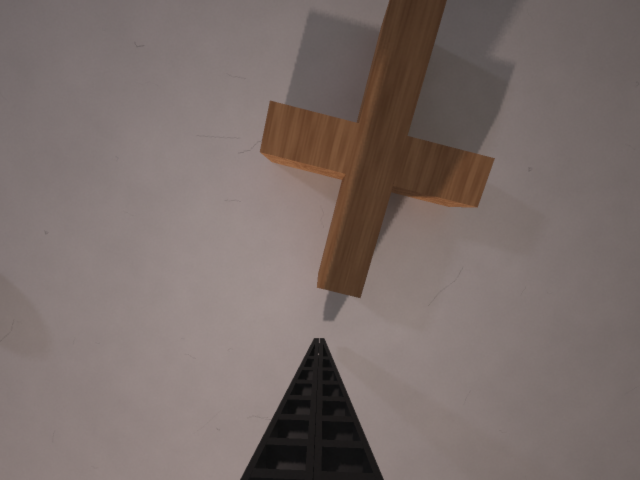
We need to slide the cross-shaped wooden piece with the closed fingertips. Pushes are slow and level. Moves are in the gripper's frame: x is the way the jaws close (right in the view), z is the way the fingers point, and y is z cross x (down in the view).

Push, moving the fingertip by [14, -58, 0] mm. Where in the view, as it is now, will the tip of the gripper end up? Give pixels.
[345, 253]

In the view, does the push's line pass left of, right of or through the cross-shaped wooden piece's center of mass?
Through it

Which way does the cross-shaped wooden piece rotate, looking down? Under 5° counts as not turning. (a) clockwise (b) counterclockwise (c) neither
c

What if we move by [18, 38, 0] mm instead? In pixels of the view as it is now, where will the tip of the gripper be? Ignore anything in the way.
[345, 399]

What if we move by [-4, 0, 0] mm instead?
[312, 344]
